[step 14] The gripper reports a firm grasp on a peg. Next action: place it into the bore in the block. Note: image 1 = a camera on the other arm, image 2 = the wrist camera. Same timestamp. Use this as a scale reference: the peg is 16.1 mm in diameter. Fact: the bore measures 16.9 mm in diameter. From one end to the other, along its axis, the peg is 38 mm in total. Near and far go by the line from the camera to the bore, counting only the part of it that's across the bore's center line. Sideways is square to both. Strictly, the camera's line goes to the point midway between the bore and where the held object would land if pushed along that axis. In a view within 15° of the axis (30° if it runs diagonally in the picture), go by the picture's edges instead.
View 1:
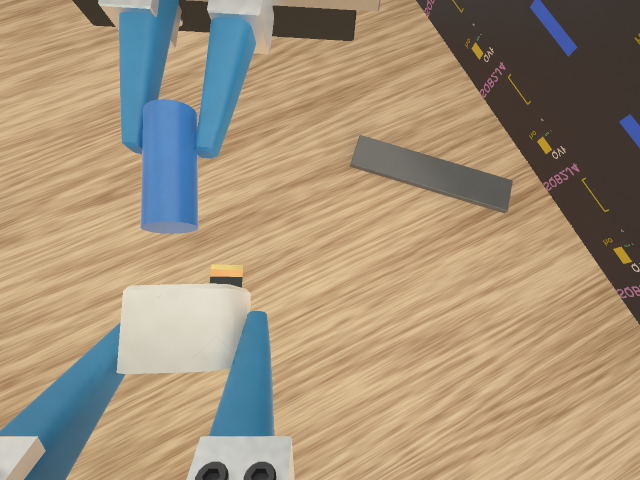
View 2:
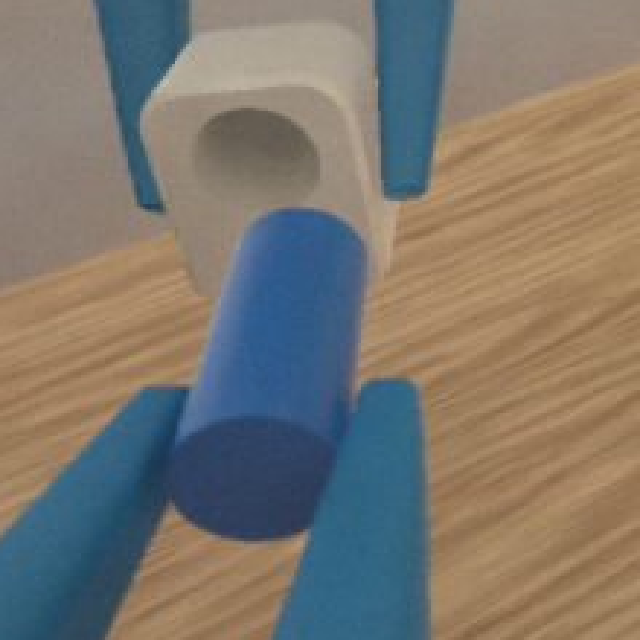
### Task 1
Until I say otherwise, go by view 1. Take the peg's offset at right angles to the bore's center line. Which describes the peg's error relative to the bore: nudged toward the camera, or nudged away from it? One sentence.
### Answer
It's nudged away from the camera.
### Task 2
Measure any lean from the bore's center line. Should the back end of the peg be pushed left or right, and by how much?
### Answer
Right, 3°
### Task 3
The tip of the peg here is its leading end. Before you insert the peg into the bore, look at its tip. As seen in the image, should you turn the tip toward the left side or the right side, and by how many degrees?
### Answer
The left side, 3 degrees
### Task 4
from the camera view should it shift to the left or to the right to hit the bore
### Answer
to the right
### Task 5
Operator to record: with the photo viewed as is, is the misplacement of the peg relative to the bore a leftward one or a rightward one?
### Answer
Leftward
